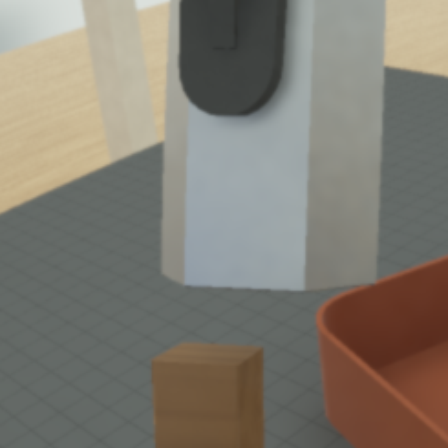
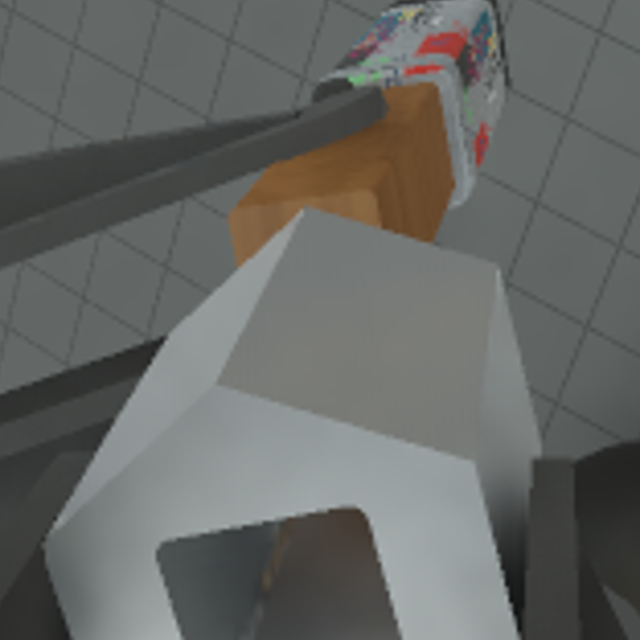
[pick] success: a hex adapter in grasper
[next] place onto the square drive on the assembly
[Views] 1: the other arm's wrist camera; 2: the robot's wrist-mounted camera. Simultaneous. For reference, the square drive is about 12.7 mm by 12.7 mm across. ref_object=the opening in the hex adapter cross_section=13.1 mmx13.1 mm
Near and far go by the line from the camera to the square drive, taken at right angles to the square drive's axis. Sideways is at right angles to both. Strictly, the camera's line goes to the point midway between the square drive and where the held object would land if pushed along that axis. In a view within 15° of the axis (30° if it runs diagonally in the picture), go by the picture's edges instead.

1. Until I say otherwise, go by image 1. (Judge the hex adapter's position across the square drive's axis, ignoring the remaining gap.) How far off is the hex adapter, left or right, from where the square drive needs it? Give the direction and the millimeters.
8.2 mm right
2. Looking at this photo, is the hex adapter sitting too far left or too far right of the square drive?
It's sitting too far right.
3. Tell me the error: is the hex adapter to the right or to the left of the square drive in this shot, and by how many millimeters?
To the right, 8.2 millimeters
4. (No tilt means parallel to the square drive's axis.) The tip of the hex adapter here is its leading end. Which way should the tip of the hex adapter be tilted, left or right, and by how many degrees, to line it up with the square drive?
Right, 2 degrees
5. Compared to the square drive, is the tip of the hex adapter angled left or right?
Left.
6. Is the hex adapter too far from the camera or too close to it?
Too far from the camera, by 1.3 mm.
